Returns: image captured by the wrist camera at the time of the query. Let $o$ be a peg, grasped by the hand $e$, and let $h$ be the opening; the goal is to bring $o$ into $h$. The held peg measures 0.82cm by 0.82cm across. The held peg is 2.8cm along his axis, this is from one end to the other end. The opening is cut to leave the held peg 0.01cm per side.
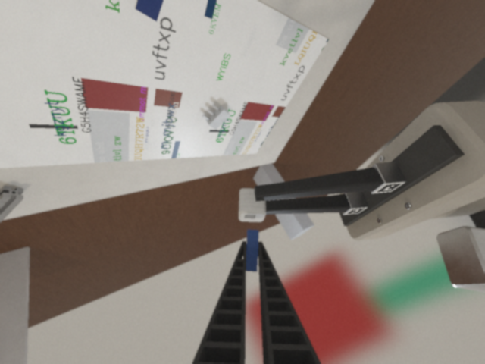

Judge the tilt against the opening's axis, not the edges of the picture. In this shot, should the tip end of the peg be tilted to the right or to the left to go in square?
It should be tilted to the left.
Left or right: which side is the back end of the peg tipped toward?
Left
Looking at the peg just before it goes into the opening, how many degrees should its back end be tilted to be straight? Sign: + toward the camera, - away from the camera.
+13°
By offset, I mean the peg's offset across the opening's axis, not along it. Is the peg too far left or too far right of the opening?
right
